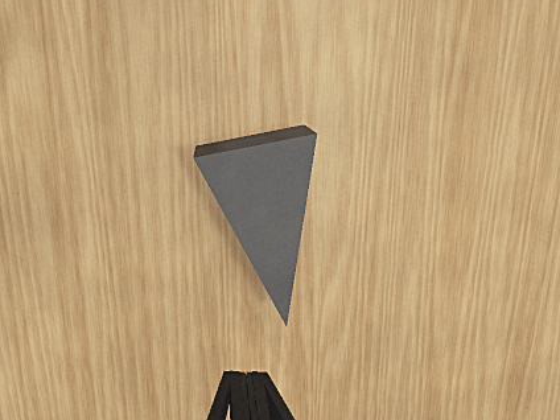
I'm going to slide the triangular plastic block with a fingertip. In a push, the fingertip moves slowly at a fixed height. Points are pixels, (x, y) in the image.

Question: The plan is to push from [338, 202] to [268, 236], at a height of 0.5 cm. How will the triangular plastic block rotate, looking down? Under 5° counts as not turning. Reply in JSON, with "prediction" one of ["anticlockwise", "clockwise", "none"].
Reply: {"prediction": "clockwise"}
